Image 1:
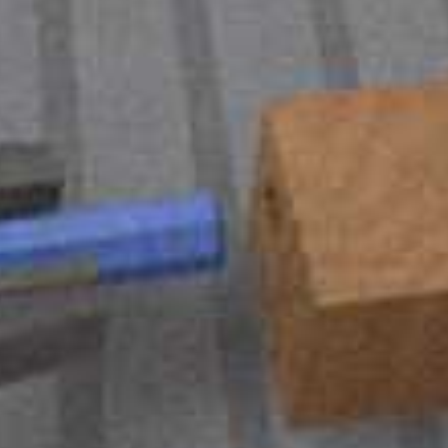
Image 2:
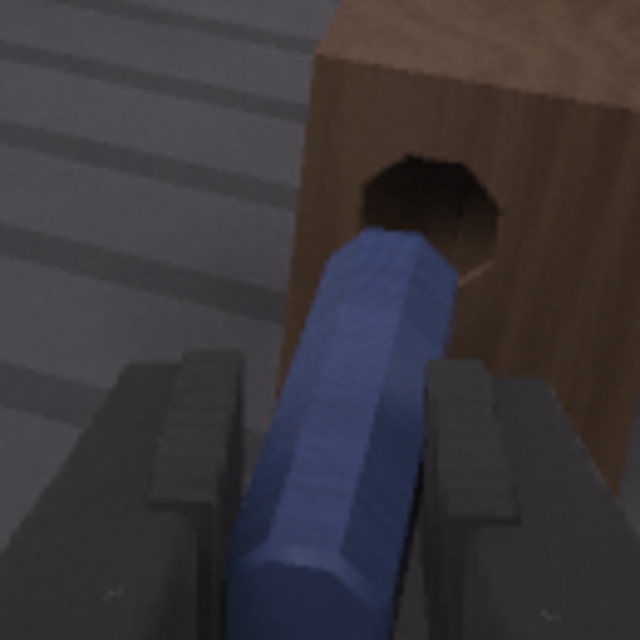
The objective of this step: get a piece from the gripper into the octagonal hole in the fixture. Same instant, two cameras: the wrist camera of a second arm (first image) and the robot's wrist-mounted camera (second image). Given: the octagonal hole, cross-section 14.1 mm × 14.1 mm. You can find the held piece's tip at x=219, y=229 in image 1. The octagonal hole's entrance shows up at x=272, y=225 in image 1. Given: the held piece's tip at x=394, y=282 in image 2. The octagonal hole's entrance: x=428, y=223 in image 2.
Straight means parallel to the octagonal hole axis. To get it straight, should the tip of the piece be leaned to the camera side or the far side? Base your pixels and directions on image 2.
Lean it 3° to the far side.
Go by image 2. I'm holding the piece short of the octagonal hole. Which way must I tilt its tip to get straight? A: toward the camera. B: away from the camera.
B
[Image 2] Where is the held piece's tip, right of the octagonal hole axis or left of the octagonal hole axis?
left
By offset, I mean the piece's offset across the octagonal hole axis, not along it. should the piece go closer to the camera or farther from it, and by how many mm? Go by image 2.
closer to the camera, 2.9 mm
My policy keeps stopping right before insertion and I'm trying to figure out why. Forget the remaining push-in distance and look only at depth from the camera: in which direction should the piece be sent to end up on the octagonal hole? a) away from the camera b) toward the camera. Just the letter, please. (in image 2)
b
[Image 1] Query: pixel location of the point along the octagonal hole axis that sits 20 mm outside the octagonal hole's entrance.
x=153, y=240
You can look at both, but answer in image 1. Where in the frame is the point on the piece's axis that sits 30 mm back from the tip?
x=41, y=255
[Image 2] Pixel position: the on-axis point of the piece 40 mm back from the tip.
x=314, y=577
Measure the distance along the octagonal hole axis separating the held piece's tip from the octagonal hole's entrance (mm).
8.4 mm
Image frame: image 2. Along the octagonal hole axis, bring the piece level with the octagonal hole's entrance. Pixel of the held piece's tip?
x=405, y=242
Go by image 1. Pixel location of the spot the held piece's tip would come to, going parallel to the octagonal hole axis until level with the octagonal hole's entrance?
x=268, y=223
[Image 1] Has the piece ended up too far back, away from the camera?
Yes
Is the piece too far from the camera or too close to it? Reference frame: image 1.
Too far from the camera, by 3.4 mm.
